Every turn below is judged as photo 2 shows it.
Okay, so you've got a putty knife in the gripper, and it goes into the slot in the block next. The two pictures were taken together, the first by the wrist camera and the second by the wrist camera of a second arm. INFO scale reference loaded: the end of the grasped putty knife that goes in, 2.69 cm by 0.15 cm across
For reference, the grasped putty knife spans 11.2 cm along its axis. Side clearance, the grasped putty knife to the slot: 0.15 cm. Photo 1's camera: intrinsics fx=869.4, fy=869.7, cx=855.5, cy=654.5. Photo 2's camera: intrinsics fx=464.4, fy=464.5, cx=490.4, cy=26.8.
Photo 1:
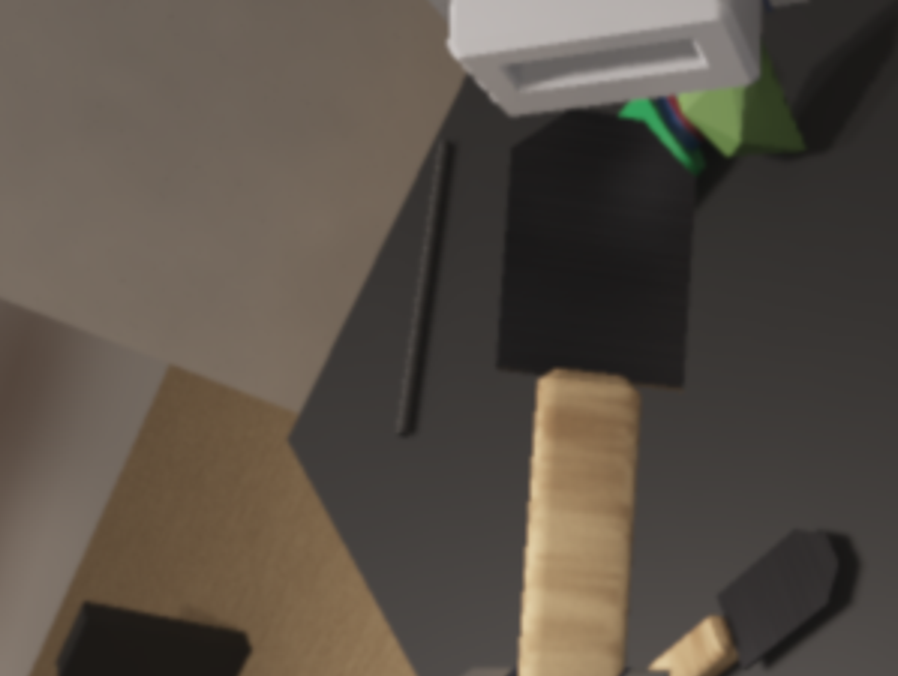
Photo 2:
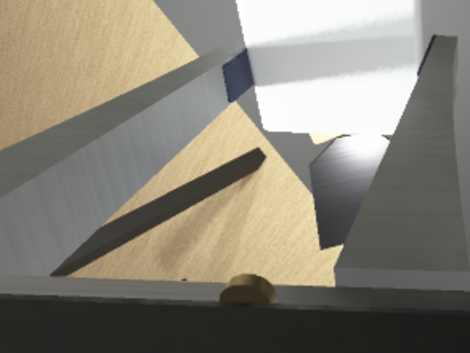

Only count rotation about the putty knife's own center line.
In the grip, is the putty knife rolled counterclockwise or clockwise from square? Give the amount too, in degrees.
counterclockwise, 11 deg
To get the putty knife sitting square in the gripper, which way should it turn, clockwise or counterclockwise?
clockwise
